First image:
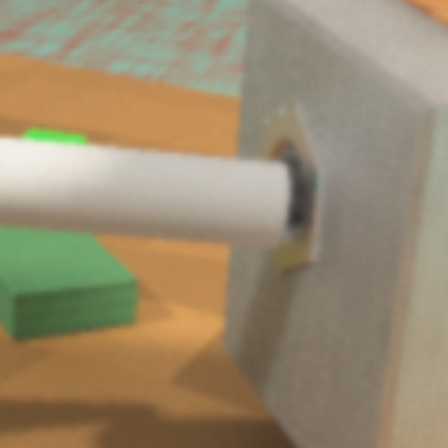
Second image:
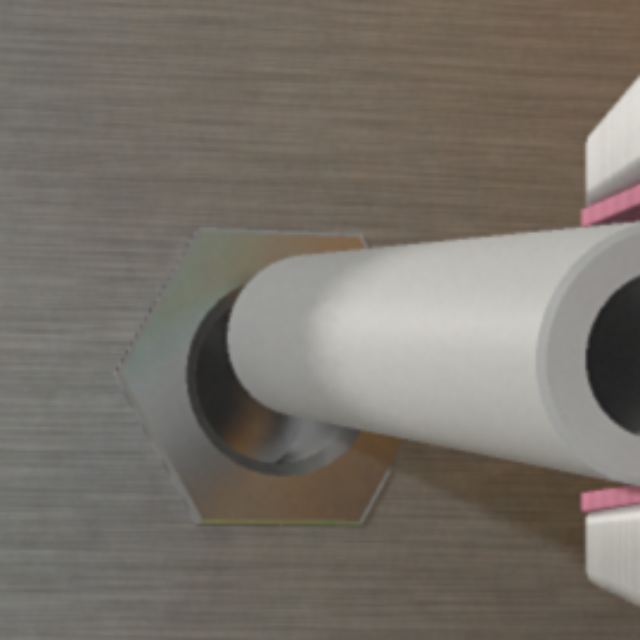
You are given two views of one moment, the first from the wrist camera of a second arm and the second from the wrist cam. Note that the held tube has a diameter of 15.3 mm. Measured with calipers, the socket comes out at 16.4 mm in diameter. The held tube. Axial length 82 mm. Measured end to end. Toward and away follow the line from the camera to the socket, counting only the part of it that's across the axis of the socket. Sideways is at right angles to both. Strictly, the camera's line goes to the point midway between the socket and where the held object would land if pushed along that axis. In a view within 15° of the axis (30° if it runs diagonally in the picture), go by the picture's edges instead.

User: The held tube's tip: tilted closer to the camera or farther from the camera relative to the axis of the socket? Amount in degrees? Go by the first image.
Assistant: closer, 7 degrees
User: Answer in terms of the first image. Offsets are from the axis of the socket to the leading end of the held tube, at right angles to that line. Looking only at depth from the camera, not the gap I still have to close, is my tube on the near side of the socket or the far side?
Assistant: It's on the near side.
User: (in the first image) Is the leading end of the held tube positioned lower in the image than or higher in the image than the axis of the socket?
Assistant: lower
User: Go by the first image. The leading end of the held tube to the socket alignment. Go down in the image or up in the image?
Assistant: up
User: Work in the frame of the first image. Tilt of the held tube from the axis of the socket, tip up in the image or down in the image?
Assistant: down
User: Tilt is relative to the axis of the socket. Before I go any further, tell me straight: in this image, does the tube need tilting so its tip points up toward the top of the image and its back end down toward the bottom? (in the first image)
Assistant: Yes
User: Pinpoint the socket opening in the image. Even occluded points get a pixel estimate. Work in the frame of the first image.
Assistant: (285,190)
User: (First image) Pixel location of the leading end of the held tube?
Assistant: (277,206)
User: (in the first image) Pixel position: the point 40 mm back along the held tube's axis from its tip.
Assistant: (57,187)
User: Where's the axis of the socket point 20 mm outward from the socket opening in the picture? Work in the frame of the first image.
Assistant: (181,197)
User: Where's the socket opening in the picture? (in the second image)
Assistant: (281,376)
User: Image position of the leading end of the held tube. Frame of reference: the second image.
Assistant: (306,336)
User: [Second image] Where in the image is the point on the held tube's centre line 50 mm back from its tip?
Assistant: (480,345)
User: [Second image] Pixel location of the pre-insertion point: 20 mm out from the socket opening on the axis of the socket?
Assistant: (358,346)
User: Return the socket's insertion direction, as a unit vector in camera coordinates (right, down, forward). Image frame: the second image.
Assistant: [-0.18, 0.00, 0.98]
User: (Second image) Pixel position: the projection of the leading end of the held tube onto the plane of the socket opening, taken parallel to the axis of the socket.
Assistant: (296,340)
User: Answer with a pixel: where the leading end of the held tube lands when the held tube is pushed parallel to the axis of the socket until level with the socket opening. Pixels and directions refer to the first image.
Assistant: (292,205)
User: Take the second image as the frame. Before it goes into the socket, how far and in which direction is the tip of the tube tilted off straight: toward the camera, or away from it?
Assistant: 9° away from the camera
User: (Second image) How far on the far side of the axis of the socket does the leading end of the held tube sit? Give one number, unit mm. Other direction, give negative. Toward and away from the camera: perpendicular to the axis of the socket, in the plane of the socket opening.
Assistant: 2.8
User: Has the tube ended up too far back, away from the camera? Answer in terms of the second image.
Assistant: Yes
